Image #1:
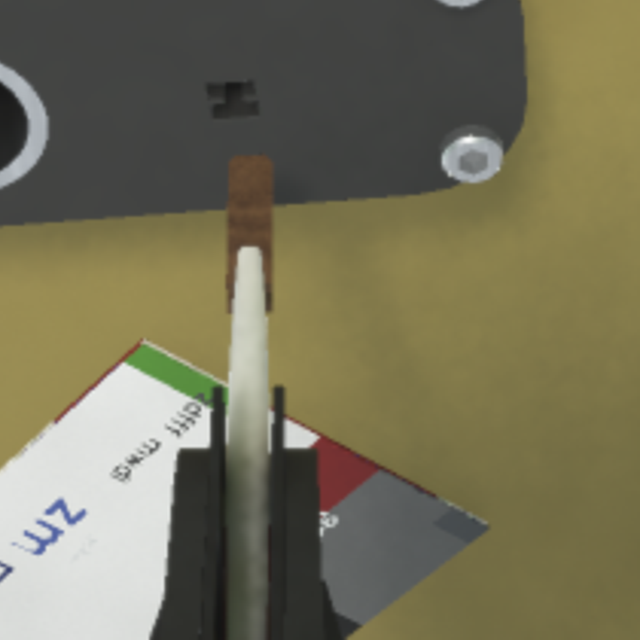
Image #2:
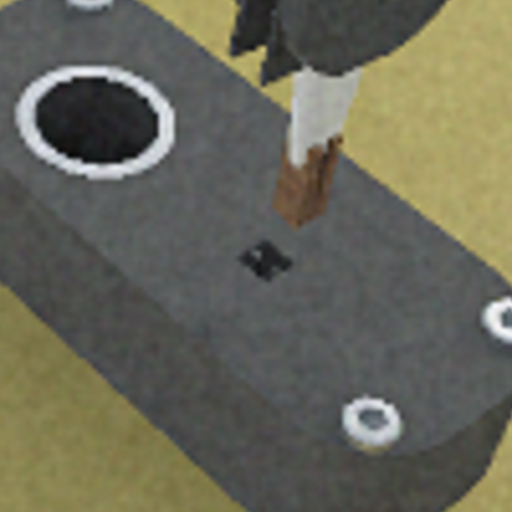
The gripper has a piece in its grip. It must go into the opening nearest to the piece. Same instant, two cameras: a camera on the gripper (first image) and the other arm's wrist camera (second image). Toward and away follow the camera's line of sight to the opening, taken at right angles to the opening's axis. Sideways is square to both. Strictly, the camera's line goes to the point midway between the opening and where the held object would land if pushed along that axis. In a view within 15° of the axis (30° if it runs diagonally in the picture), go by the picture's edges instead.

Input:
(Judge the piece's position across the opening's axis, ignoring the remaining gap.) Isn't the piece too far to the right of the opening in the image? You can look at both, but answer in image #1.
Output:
Yes
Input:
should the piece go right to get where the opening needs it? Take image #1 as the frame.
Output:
no
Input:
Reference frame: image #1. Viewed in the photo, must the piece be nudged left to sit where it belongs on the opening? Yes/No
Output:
Yes
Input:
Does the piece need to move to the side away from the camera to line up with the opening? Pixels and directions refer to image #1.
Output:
Yes
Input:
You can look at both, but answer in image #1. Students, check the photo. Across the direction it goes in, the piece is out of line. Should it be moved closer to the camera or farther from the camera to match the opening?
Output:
Farther
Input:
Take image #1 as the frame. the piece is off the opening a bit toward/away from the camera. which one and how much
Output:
toward, 0.8 mm
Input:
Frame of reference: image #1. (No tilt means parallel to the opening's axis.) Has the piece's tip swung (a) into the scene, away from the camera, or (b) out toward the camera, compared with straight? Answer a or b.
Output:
b
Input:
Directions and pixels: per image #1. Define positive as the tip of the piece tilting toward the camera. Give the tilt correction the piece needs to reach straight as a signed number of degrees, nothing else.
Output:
-4
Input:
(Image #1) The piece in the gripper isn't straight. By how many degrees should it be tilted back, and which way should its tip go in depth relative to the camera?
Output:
4°, tip away from the camera
